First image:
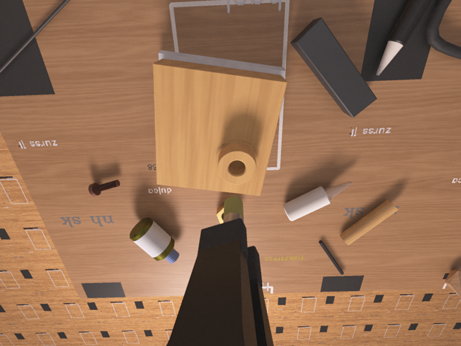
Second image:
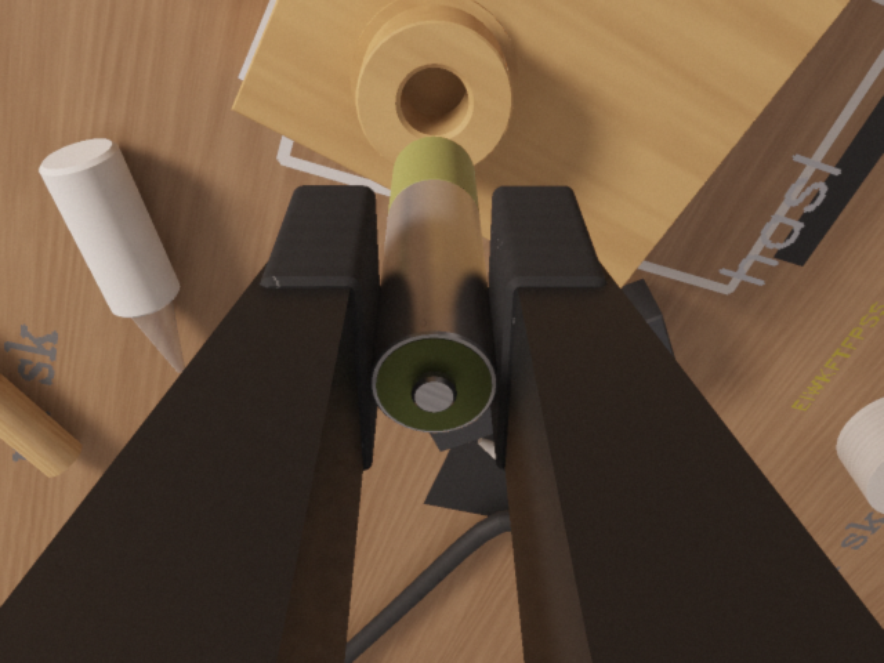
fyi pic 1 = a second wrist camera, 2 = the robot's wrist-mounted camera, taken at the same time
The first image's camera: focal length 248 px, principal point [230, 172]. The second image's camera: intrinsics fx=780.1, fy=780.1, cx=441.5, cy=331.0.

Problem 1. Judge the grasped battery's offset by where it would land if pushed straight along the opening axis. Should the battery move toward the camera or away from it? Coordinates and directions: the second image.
away
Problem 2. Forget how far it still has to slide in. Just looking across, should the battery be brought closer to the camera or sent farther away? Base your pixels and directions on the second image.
farther away
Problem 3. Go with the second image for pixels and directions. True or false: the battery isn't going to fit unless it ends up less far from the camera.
False
